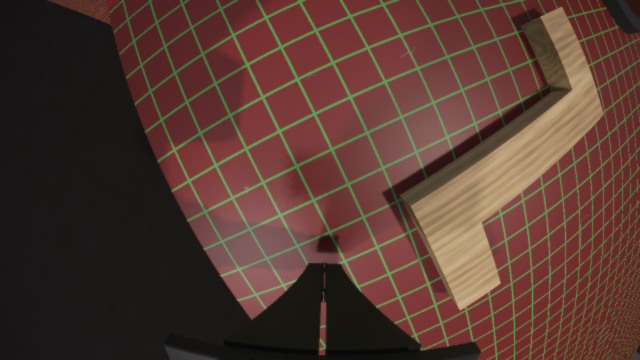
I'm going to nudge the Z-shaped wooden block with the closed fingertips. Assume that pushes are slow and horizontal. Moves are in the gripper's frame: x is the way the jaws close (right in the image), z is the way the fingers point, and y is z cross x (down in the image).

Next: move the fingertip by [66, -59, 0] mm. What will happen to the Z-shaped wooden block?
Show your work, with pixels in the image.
The push goes from [324, 266] to [459, 156].
In the image, it goes mostly right.
The center of mass is at [525, 148].
The push's line passes above the center of mass.
Pushing right, above the center of mass, turns it clockwise.
Answer: It slides, and turns clockwise by about 10° (seen from above).

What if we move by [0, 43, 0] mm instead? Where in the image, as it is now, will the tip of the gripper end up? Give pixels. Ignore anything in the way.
[322, 327]

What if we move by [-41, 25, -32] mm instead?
[235, 336]
